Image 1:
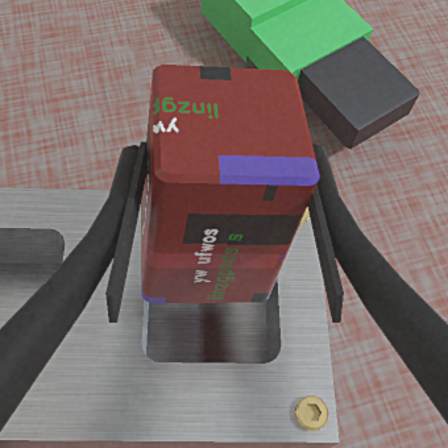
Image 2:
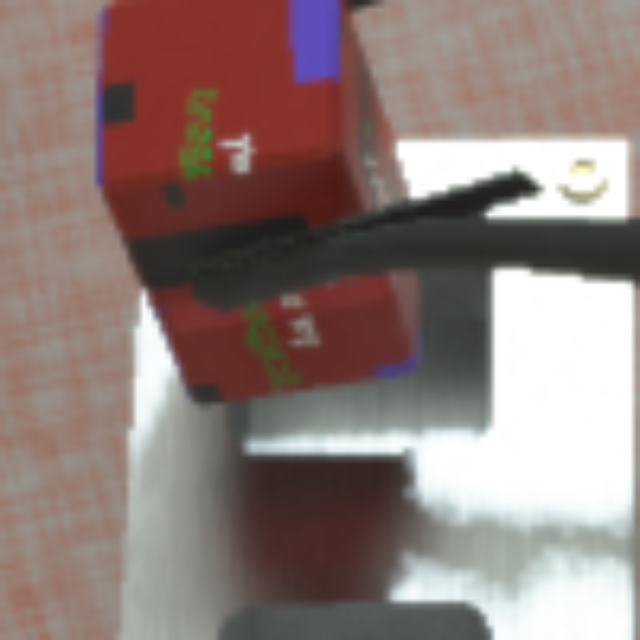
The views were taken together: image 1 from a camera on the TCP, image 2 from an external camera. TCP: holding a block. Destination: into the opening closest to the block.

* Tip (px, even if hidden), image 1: [202, 248]
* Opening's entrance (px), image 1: [211, 293]
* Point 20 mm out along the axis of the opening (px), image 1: [216, 261]
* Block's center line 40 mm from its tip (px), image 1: [230, 128]
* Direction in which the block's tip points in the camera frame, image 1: [-0.13, 0.66, 0.74]
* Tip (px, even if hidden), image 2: [303, 299]
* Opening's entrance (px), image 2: [363, 334]
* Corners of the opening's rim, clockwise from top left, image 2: [236, 224], [497, 219], [494, 447], [225, 453]
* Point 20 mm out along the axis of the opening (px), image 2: [351, 245]
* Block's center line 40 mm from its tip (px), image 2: [222, 88]
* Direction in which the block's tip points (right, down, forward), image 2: [0.14, 0.65, 0.74]
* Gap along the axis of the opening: 12.8 mm
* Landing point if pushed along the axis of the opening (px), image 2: [312, 355]
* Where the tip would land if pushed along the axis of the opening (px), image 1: [200, 269]

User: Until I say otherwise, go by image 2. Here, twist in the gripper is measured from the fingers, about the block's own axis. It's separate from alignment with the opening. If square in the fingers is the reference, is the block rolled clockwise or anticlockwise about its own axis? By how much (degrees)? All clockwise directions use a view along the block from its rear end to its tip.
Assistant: Anticlockwise, 5°

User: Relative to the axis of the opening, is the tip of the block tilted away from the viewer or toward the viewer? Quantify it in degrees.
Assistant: Toward, 6°

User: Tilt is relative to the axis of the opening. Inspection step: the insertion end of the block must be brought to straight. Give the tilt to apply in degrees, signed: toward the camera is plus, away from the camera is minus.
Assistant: -6°

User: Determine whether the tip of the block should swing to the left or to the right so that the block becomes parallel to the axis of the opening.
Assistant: Left

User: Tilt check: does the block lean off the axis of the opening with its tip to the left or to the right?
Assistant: Right
